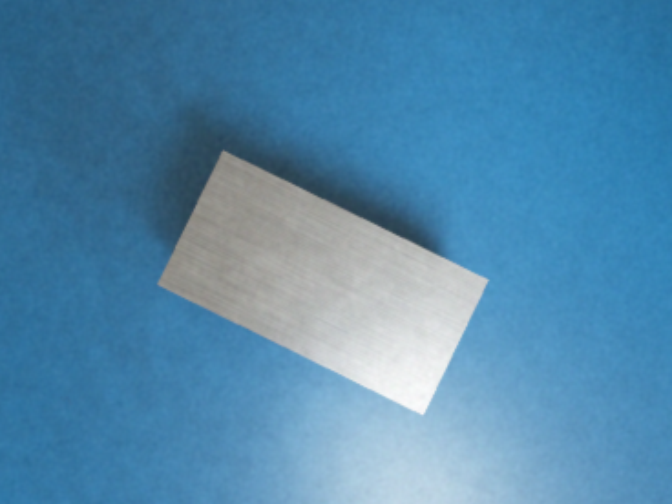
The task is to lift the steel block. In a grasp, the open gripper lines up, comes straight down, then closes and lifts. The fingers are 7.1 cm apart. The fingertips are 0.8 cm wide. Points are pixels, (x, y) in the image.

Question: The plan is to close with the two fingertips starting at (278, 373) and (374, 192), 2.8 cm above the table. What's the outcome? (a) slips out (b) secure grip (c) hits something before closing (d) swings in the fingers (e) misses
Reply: b
